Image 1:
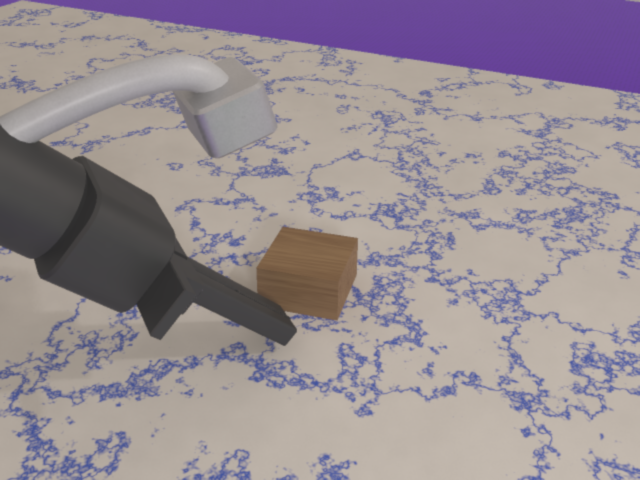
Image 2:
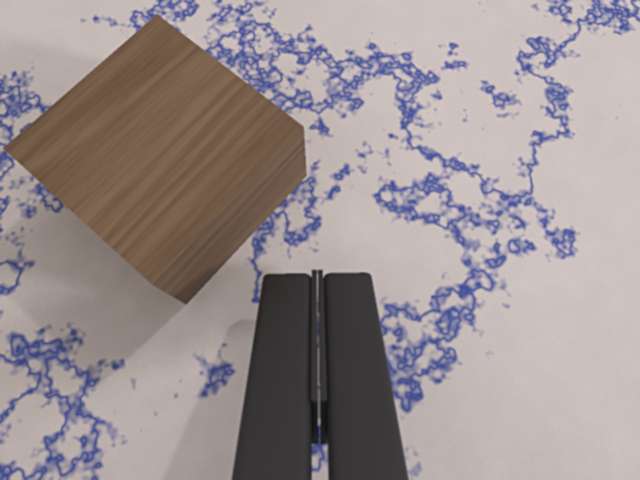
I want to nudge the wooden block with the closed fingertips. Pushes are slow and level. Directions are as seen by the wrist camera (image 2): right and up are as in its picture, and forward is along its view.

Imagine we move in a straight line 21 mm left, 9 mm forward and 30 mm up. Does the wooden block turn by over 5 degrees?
Yes

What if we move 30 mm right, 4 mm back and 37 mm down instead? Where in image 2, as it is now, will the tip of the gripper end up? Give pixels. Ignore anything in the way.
[450, 456]

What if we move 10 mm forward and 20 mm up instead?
[317, 205]
